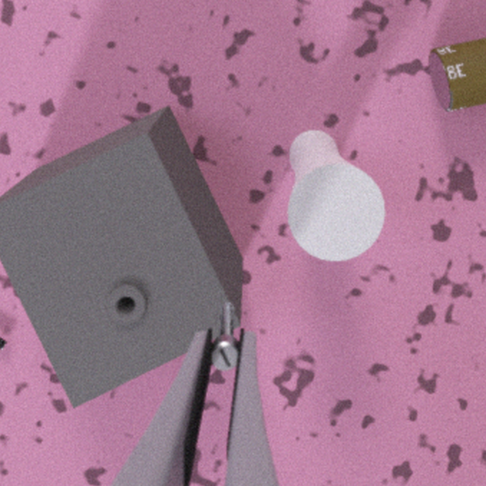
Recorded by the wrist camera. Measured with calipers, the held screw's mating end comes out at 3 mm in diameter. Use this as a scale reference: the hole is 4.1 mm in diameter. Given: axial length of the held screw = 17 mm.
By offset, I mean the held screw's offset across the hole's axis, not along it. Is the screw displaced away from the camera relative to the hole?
No
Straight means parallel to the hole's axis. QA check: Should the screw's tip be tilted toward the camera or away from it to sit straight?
The tip should be tilted 2° away from the camera.
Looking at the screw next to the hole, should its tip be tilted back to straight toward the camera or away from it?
Its tip should be tilted back away from the camera.
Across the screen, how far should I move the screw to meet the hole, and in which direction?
22 mm to the left
